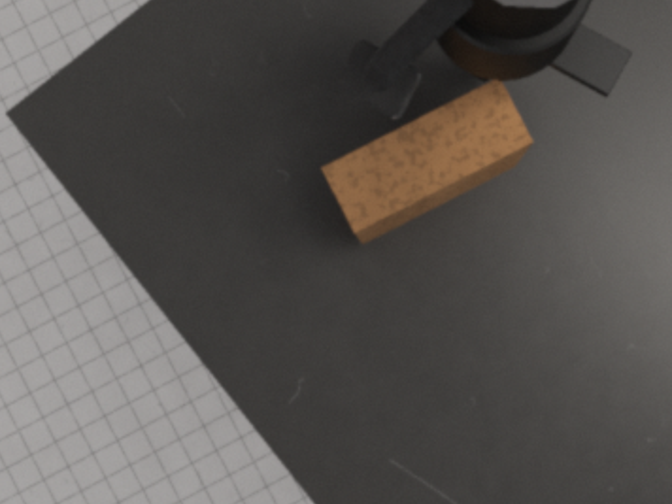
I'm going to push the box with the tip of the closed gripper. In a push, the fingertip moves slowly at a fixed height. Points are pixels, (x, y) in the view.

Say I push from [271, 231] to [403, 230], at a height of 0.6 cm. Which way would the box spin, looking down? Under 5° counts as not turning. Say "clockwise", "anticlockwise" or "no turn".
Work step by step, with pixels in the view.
In the view, it goes mostly right.
The center of mass is at [425, 167]. Projected to the push's height, it's at [424, 176].
The push's line passes below the center of mass.
Pushing right, below the center of mass, turns it counterclockwise.
Answer: anticlockwise
